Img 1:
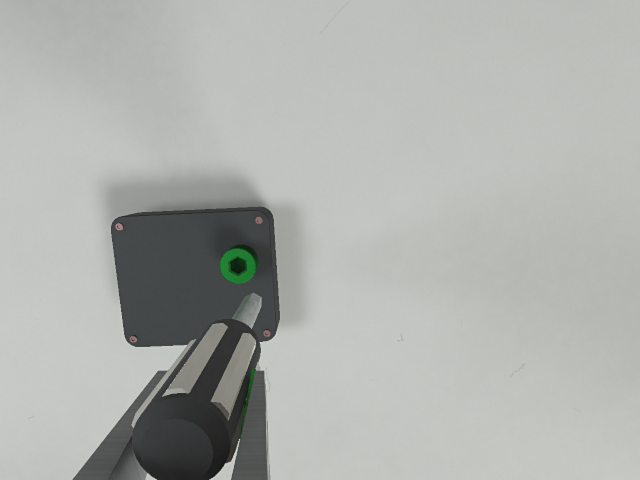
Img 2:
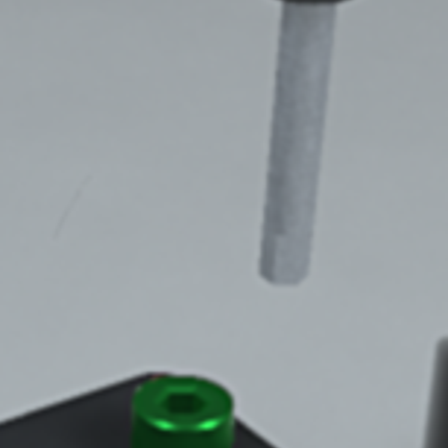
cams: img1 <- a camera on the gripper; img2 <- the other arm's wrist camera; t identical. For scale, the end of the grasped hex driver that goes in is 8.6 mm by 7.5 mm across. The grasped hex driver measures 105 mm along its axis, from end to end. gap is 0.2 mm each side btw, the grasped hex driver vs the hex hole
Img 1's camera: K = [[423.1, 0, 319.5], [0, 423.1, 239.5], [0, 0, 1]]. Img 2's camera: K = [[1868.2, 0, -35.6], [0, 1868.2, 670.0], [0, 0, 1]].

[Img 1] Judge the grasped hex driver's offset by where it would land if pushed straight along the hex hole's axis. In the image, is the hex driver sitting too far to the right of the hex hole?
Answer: Yes
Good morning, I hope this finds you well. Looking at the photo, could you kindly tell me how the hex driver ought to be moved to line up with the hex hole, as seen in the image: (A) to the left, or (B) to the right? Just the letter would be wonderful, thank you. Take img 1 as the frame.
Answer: A
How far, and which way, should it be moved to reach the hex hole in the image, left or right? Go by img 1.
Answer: 12.0 mm left
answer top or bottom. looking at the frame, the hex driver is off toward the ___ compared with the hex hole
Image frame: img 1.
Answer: bottom
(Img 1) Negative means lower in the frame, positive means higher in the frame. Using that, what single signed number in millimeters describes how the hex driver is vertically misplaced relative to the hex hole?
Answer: -10.4 mm
